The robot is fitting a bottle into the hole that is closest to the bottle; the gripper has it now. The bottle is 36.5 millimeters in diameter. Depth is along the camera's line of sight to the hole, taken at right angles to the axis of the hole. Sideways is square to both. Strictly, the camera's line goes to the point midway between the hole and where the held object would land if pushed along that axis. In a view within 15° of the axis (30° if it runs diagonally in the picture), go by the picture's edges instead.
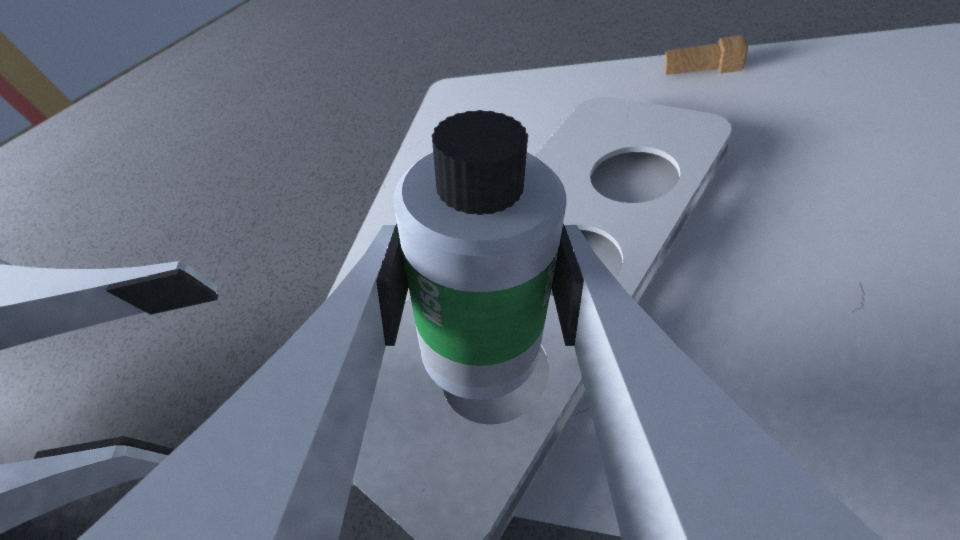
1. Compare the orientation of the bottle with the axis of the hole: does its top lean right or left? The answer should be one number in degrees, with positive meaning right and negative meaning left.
13
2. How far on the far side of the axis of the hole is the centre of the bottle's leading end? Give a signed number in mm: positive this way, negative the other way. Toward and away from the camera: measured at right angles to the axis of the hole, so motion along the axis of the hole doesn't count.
-3.6
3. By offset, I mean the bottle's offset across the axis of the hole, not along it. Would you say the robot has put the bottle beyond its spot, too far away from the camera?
No
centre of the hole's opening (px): (493, 370)
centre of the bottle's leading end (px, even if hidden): (479, 348)
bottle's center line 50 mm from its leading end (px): (479, 231)
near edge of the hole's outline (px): (515, 418)
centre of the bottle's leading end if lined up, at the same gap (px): (479, 337)
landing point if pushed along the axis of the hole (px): (494, 380)
